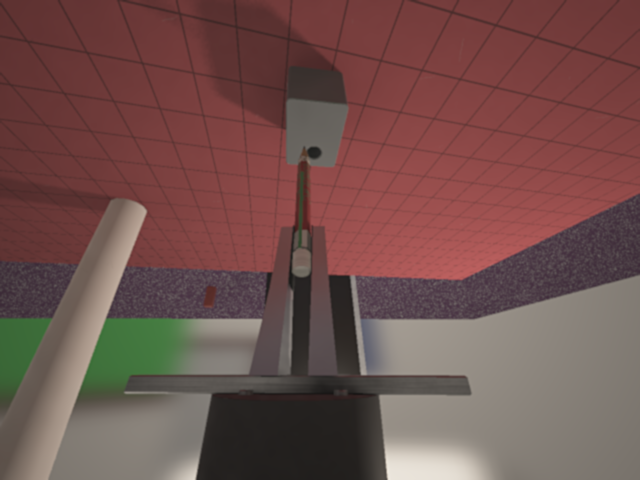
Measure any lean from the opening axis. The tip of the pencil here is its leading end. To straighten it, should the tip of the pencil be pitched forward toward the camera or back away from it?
The tip should be pitched forward toward the camera.
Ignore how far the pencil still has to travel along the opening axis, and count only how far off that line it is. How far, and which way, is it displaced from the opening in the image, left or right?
8 mm left
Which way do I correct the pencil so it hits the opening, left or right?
right
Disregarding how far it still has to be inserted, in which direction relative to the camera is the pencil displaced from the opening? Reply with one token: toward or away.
toward
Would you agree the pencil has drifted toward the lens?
Yes
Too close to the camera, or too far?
Too close.
